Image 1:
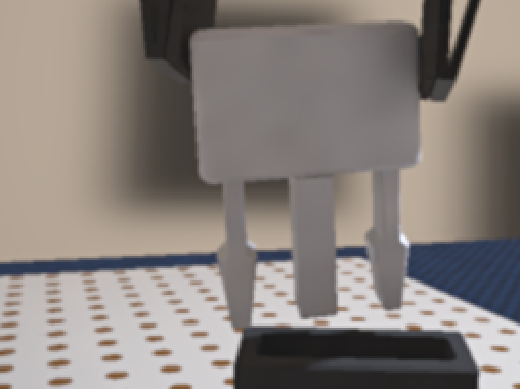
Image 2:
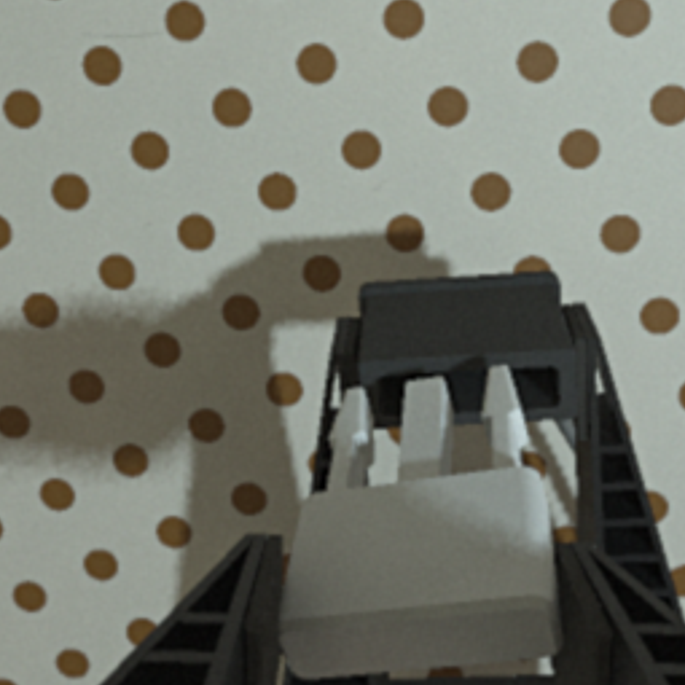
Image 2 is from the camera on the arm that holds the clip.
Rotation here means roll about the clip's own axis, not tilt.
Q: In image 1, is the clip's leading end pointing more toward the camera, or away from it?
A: Away

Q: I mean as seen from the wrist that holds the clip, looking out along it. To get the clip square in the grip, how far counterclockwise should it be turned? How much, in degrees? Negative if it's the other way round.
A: -16.3

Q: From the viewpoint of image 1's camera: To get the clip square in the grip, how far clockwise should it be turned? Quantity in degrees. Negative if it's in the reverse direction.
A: 16.3
